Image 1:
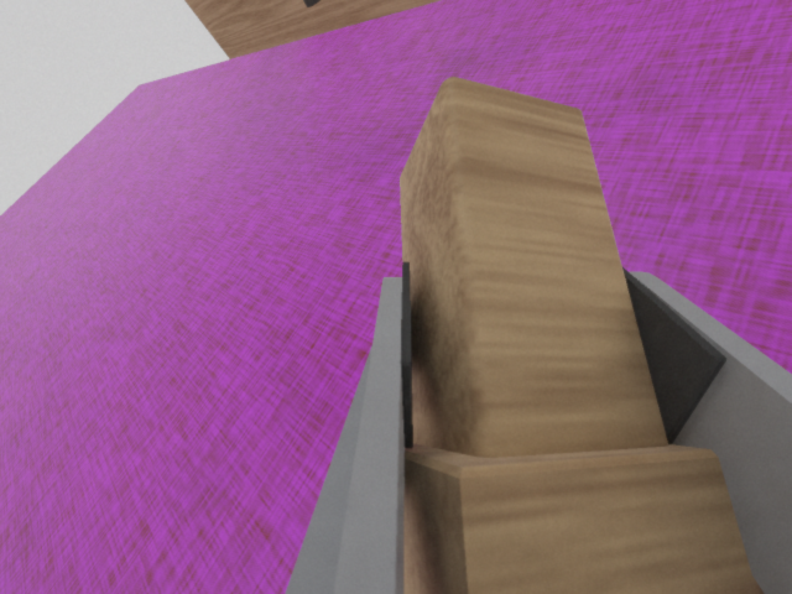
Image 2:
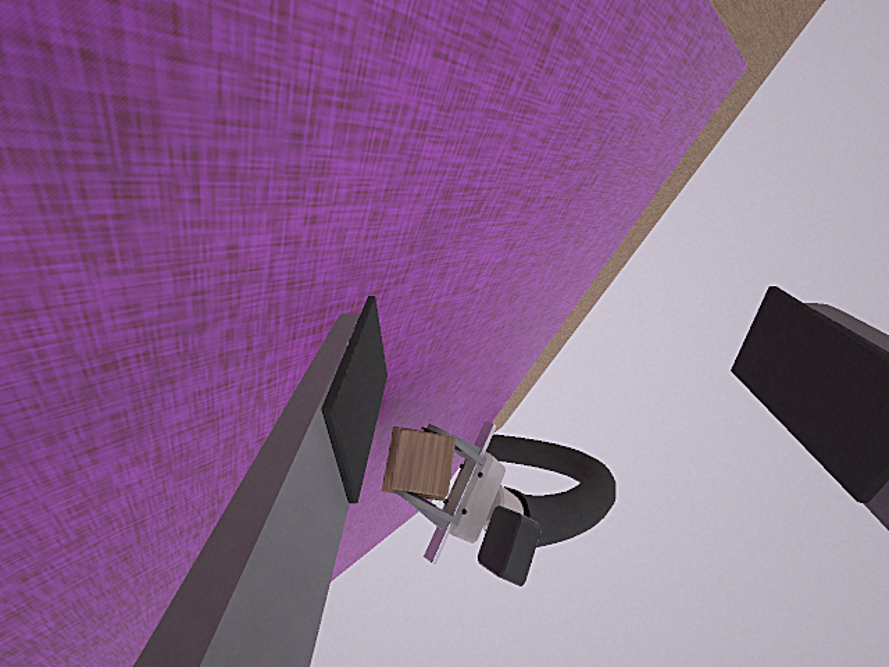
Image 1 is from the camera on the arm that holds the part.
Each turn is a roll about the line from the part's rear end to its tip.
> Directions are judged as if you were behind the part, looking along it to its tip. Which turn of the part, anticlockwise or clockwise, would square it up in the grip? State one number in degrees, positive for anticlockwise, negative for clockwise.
18.5

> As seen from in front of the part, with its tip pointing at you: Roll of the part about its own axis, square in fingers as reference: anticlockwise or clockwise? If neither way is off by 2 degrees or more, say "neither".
Anticlockwise

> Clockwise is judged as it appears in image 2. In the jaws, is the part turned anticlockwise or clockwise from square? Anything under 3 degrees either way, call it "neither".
Anticlockwise

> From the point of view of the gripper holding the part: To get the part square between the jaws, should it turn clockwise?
No
